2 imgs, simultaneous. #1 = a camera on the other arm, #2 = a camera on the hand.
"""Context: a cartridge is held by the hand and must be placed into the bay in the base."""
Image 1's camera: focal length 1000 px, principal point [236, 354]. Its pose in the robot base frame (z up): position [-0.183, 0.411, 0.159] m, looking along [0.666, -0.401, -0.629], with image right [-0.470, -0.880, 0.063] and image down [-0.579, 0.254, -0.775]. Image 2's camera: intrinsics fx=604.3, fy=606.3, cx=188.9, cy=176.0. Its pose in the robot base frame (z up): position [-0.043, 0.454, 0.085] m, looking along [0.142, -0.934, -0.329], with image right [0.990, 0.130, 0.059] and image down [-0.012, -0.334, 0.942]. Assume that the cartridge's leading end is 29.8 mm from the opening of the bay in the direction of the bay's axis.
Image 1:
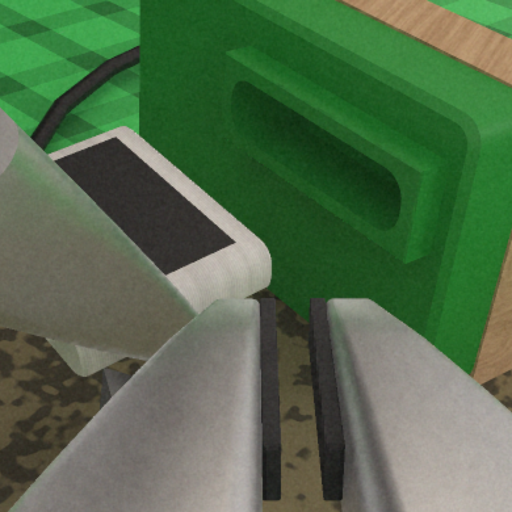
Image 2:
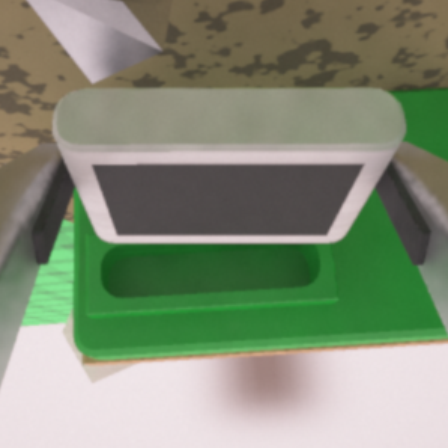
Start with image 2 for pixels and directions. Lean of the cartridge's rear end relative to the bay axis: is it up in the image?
yes

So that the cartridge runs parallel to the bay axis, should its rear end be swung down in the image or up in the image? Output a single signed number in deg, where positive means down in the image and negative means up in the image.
6.8

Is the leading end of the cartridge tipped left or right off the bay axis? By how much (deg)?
0.4 degrees right

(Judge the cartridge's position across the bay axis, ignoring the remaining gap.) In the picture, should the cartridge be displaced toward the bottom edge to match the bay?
Yes

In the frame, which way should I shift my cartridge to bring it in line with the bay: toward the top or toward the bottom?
bottom

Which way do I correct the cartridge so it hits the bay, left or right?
left

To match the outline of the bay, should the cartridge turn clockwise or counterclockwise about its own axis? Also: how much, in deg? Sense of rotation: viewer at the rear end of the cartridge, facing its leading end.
3.7 degrees counterclockwise

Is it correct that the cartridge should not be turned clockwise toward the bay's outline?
Yes
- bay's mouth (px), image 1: [308, 151]
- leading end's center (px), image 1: [193, 201]
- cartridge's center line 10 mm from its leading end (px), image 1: [153, 218]
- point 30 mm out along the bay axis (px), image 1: [198, 185]
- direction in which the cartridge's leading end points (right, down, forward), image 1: [0.81, -0.42, 0.41]
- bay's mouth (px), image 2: [210, 265]
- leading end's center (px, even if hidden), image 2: [220, 218]
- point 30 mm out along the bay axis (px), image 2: [213, 240]
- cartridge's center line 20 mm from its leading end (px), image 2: [223, 179]
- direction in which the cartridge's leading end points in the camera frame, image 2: [0.02, 0.44, 0.90]
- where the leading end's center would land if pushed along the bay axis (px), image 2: [216, 247]
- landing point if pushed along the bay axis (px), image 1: [301, 167]
